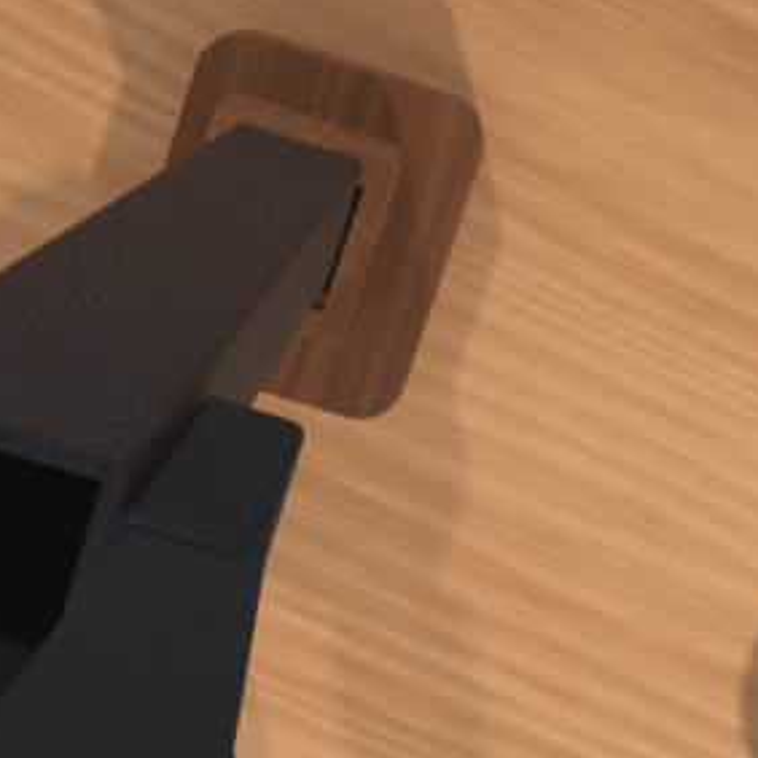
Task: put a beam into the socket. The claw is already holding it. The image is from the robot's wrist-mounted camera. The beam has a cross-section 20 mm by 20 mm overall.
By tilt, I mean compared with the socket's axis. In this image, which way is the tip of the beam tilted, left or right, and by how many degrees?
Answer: Right, 4 degrees
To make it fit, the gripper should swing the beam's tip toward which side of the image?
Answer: Left
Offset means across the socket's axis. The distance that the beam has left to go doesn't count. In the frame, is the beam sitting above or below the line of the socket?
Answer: Above
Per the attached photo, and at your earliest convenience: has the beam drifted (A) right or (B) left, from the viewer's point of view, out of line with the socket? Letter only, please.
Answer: A
